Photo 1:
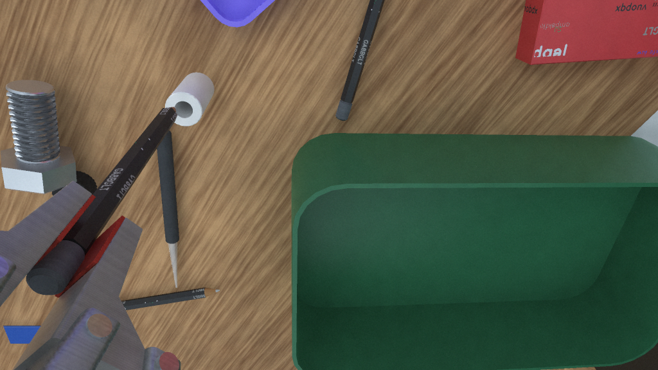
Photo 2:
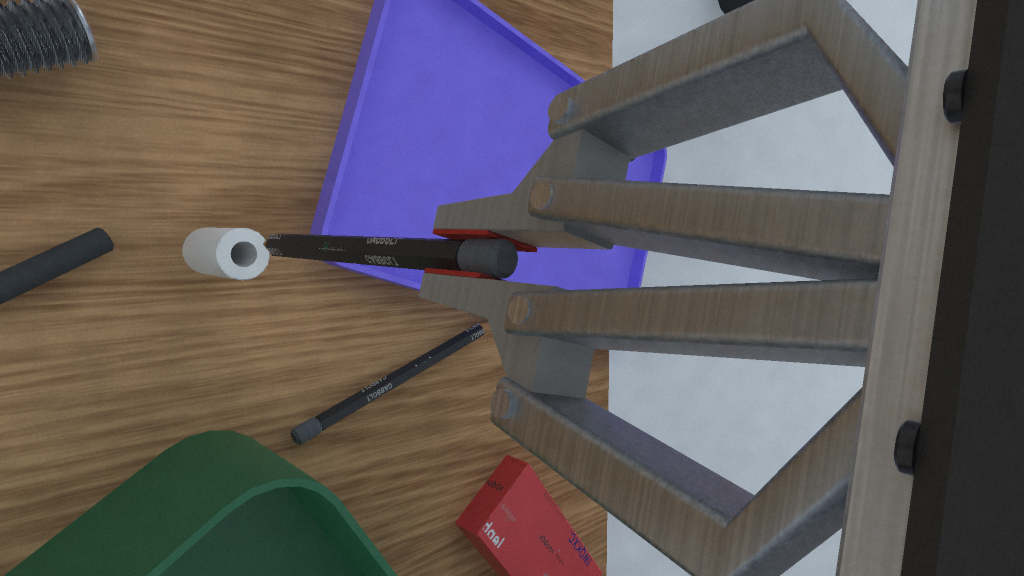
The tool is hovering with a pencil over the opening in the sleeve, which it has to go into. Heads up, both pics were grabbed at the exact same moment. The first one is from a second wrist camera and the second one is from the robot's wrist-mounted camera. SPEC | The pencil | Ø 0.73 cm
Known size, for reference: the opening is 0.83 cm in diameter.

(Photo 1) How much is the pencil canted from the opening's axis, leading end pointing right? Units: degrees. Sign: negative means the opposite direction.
-1

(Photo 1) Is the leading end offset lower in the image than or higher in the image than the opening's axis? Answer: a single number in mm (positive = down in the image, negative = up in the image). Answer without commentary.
-4

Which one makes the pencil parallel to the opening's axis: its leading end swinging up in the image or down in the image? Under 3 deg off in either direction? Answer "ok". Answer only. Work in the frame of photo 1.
ok
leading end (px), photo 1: (174, 107)
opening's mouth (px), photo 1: (183, 109)
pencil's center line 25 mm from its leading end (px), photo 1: (159, 128)
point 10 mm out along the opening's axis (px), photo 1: (178, 117)
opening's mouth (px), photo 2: (244, 254)
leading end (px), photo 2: (263, 243)
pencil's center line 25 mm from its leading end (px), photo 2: (299, 246)
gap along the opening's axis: 9 mm
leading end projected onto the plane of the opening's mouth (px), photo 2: (252, 243)
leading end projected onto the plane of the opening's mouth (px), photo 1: (179, 100)

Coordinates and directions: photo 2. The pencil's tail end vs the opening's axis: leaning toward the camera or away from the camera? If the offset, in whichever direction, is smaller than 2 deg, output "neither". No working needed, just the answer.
neither

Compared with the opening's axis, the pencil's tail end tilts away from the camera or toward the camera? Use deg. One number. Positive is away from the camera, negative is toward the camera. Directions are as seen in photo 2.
1
